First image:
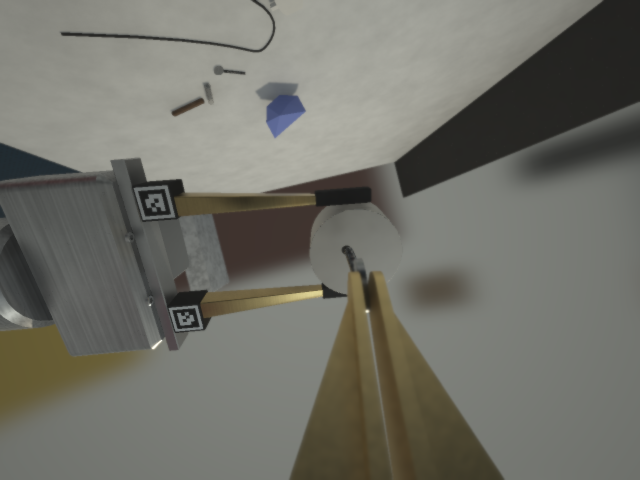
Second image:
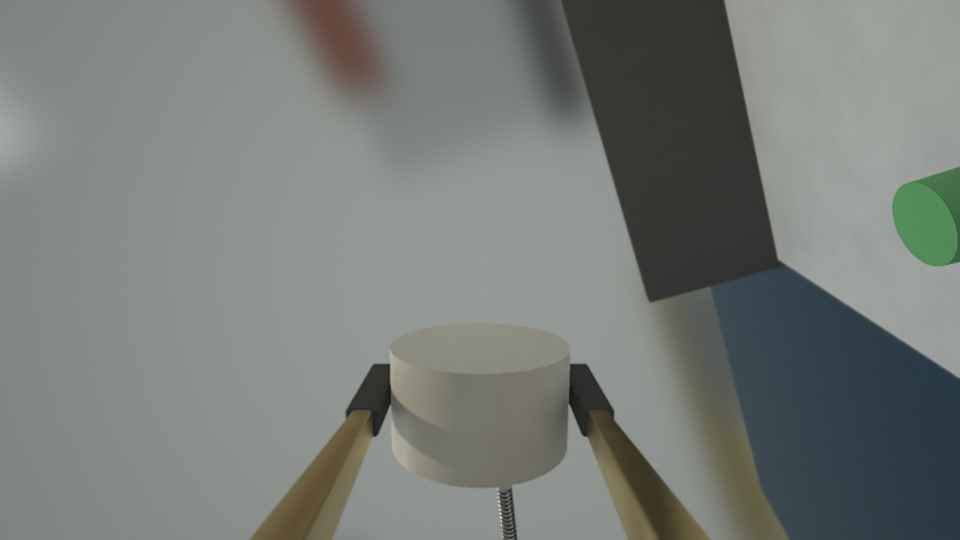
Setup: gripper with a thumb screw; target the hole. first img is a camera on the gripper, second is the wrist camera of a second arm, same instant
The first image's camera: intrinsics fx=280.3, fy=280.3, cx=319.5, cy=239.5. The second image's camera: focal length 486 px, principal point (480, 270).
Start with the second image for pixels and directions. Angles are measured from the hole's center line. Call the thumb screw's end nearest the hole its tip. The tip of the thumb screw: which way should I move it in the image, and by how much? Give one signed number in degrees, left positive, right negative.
-6°

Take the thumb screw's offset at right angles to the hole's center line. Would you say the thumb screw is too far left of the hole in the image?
No

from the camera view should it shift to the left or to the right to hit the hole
to the left

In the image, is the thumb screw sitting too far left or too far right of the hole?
Right
